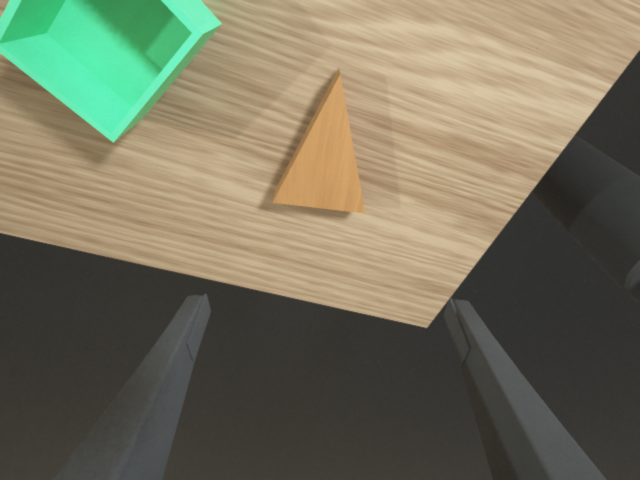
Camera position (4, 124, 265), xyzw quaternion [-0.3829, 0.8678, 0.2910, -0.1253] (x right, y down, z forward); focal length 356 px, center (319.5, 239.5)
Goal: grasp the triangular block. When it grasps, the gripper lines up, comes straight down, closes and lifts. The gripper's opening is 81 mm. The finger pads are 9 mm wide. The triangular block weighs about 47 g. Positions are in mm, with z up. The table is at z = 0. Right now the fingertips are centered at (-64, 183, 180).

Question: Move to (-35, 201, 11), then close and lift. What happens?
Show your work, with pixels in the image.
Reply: Open fingertips: (221, 114) and (336, 116)
Their height above the table: 11 mm
Way in: a finger hits the triangular block at (337, 127).
Answer: A finger hits the triangular block on the way in.
